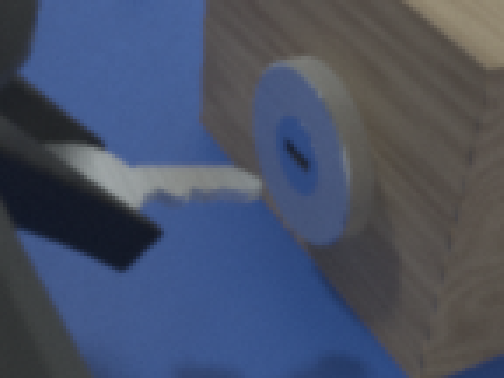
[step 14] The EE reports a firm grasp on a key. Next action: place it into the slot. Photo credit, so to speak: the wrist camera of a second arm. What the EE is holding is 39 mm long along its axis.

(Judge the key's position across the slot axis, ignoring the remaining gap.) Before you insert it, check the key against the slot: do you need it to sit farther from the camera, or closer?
Farther

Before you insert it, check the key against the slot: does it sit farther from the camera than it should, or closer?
Closer

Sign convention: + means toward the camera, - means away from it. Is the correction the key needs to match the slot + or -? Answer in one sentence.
The correction is -.

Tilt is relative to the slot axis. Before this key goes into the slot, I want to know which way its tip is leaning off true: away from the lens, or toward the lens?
Away from the lens

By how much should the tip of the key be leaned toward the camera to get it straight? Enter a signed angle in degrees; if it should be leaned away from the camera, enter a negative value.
8°

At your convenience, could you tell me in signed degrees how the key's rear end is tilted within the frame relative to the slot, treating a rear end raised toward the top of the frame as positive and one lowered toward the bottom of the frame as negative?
+13°

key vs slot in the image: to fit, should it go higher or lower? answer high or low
high

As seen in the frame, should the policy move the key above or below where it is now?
Above
